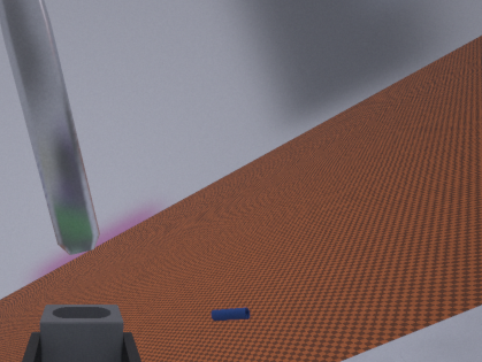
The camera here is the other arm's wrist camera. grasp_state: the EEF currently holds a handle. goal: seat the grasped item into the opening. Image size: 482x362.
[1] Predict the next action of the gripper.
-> Tilt the handle's tail end 14° to the right, pivoting on its leading end. Shift the handle 6.8 mm away from the viewer. Then push it straight in.
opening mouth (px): (81, 312)
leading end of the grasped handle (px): (81, 251)
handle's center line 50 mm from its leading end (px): (38, 75)
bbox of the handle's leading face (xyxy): [69, 248, 94, 254]
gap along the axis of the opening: 21.9 mm
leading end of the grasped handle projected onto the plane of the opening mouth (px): (81, 319)
